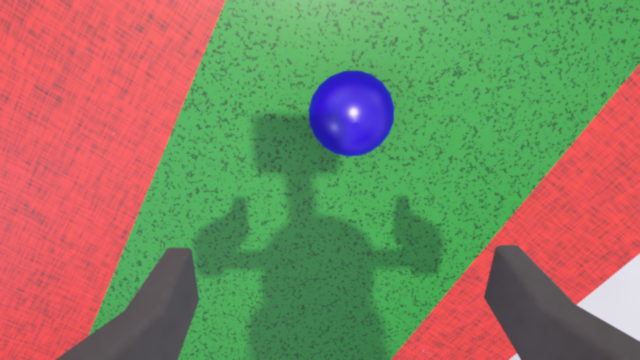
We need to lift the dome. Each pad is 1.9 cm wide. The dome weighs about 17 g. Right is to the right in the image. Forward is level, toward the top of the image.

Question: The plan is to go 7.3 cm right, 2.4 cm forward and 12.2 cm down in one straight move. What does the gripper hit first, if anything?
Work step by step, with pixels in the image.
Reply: Path of the gripper's tip: (344, 274) to (463, 89)
Height above the table: 12.8 cm to 0.6 cm
After 12.5 cm, a finger hits the dome at (359, 121).
Answer: The dome
